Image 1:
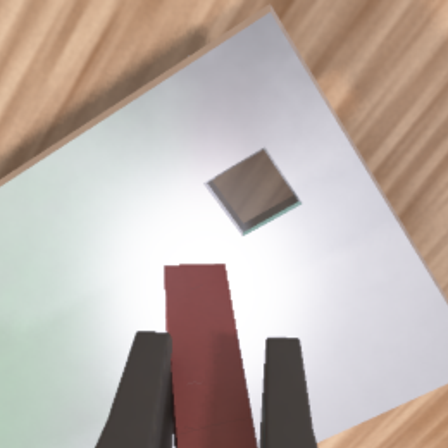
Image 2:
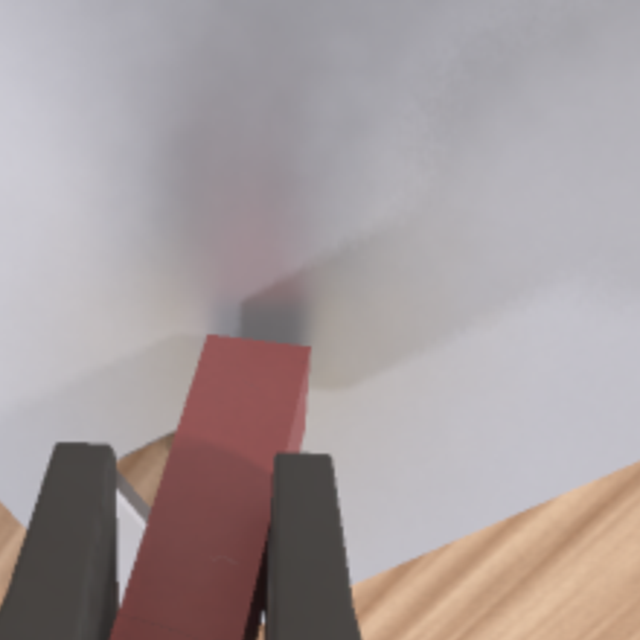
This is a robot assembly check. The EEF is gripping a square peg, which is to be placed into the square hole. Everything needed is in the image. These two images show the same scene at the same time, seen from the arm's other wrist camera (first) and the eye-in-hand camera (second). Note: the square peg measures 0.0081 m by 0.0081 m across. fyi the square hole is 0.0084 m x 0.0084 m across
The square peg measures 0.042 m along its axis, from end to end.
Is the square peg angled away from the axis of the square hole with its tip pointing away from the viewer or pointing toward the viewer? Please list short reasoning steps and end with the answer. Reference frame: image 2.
If it were straight, the square peg would be seen about 35° from end-on
It's seen about 37° from end-on
Its back end leans 37 - 35 = 2° away from the viewer, so its tip points toward the viewer
=> toward
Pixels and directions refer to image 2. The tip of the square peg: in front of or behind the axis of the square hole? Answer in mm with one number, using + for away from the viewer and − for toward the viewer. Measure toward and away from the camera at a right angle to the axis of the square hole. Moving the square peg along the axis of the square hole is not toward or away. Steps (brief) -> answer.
Image 2: tip at (257, 381), square hole at (167, 485)
Image 1: tip at (194, 289), square hole at (253, 193)
Let g be the gap along the axis, d the offset away from image 2's camera, and s the offset to the right in image 2
s ≈ 6.4 mm
In image 2 it looks -9.2 mm out along the axis: 0.62 g + 0.78 d - 0.03 s = -9.2
In image 1 it looks 12.4 mm out along the axis: 0.47 g - 0.88 d - 0.1 s = 12.4
Solving: g = 2.5 mm, d = -13.5 mm
=> -13.5
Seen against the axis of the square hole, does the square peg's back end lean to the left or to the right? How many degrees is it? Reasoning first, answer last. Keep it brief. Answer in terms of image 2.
Tip at (257, 381)
20 mm back along its center line: (212, 547)
If it were straight, that would be at (244, 544)
The difference has a component of 31.1 px to the left
At about 14.26 px/mm, that's 31.1 / 14.26 = 2.2 mm
Its back end leans asin(2.2 / 20) = 6° that way, so its tip points to the right
=> 6° left
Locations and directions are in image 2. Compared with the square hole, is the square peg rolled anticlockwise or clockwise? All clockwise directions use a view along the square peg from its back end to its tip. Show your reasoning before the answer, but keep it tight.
Across its tip, its midline runs from (207, 375) to (308, 387)
Matched to the square hole, that would run from (215, 399) to (300, 362)
So it's rolled about 35° clockwise
=> clockwise
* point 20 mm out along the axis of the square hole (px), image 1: (253, 281)
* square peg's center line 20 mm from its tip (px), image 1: (205, 381)
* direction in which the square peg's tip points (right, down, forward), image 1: [-0.12, -0.64, 0.76]
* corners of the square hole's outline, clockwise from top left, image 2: (99, 471), (180, 431), (235, 499), (155, 537)
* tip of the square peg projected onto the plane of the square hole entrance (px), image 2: (258, 363)
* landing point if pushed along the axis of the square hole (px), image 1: (195, 278)
